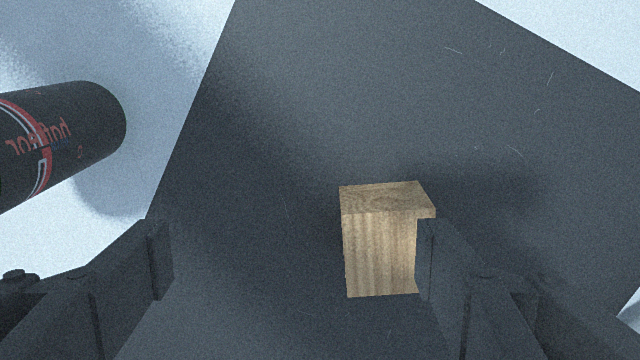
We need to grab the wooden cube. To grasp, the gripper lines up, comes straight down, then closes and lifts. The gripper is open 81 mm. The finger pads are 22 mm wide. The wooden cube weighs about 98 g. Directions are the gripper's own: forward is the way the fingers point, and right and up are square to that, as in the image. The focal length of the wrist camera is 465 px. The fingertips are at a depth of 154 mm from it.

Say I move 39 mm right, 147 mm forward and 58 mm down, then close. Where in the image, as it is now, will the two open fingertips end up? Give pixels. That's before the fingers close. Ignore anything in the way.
(307, 233) and (428, 233)

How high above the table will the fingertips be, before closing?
21 mm

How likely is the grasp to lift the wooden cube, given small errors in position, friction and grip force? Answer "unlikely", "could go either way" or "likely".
likely
